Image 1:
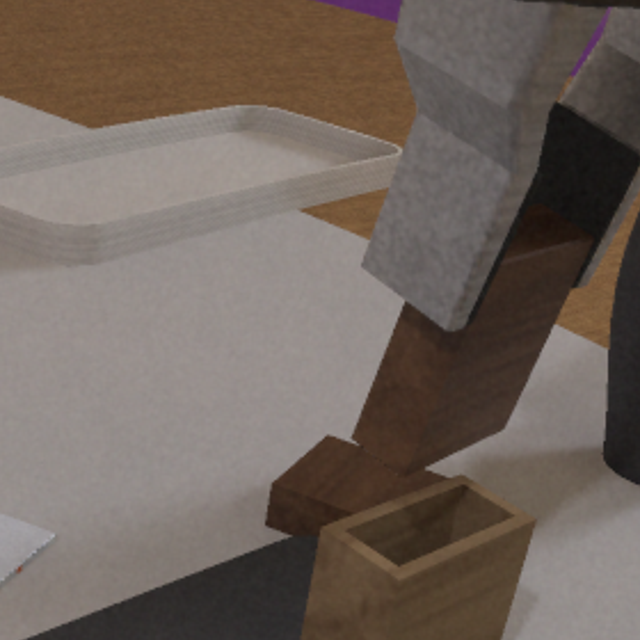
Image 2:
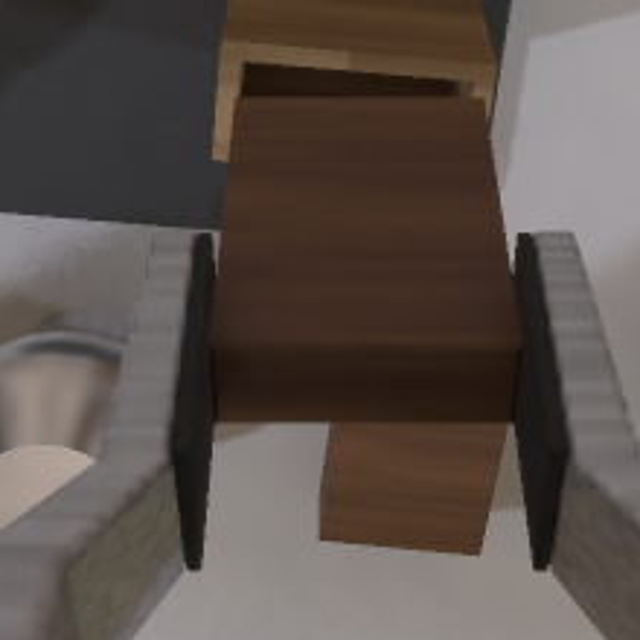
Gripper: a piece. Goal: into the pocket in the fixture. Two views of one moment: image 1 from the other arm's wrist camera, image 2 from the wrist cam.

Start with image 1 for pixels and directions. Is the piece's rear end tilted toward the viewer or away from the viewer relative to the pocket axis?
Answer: toward
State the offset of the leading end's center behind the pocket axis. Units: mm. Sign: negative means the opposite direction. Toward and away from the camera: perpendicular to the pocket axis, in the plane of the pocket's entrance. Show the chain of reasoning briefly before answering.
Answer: Image 1: leading end at (430, 435), pocket at (433, 522)
Image 2: leading end at (359, 132), pocket at (352, 113)
Let g be the gap along the axis, d the offset away from image 1's camera, and s the offset to the right in image 1
s ≈ -3.8 mm
In image 1 it looks 14.0 mm out along the axis: 0.87 g + 0.5 d + 0.01 s = 14.0
In image 2 it looks 0.7 mm across the axis (right is positive): 0.89 d + 0.46 s = 0.7
Solving: g = 14.6 mm, d = 2.8 mm
=> 2.8
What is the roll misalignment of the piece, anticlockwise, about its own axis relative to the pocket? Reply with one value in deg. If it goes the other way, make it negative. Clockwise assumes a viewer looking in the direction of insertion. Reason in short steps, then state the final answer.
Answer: Across its leading end, its midline runs from (407, 418) to (453, 453)
Matched to the pocket, that would run from (409, 417) to (451, 453)
So it's rolled about 6° anticlockwise
=> 6
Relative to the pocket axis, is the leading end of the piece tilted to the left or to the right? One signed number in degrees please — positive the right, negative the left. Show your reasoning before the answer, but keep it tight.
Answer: Leading end at (430, 435)
30 mm back along its center line: (496, 283)
If it were straight, that would be at (467, 266)
The difference has a component of 32.4 px to the right
At about 6.52 px/mm, that's 32.4 / 6.52 = 5.0 mm
Its rear end leans asin(5.0 / 30) = 10° that way, so its leading end points to the left
=> -10
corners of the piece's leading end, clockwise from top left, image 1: (354, 441), (455, 397), (499, 430), (401, 478)
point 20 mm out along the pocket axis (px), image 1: (458, 418)
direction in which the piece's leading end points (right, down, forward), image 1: [-0.27, 0.68, 0.68]
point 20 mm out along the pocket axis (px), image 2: (355, 188)
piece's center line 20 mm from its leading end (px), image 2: (361, 246)
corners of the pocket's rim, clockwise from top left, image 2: (240, 61), (474, 81), (461, 163), (233, 143)
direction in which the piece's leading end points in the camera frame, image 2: [0.00, -0.54, 0.84]
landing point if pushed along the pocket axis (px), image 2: (356, 81)
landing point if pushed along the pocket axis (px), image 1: (413, 509)
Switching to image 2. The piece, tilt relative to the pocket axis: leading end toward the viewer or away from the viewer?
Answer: toward
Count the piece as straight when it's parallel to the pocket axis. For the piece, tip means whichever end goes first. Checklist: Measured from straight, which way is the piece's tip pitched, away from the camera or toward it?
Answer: The tip is pitched 11° toward the camera.
